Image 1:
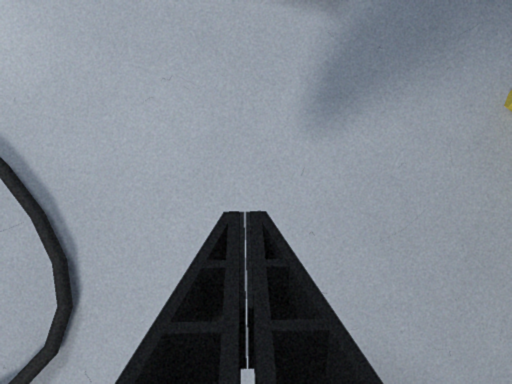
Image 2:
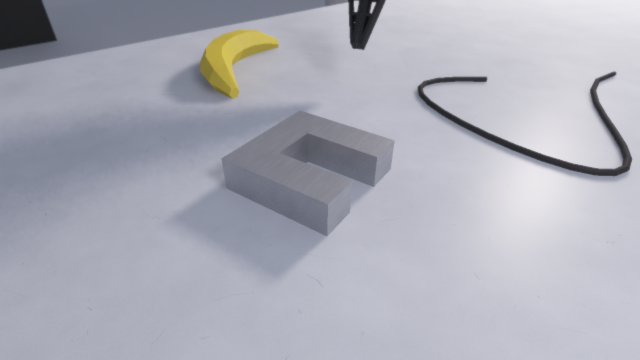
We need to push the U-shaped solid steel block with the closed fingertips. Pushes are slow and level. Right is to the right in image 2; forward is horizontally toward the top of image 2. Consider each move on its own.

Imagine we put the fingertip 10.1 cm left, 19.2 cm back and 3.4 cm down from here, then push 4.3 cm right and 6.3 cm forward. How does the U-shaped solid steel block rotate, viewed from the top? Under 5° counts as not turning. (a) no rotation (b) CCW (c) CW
c

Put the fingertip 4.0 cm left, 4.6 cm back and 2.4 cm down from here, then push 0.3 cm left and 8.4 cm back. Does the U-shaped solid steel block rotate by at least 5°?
Yes.

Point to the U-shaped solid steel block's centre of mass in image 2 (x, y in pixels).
[306, 162]

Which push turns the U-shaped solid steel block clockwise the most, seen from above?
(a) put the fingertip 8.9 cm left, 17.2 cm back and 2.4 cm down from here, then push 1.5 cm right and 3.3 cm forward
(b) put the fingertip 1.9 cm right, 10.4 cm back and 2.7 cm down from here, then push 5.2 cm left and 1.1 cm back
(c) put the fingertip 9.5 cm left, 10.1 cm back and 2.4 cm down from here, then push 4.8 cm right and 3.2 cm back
(a)

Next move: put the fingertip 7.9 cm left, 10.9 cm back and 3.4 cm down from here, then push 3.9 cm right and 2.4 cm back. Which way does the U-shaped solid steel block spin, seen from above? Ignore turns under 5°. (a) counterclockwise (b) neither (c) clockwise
c

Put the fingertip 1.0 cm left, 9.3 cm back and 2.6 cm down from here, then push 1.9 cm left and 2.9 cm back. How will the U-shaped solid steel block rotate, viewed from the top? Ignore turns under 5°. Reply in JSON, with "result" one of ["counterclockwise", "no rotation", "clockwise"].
{"result": "no rotation"}
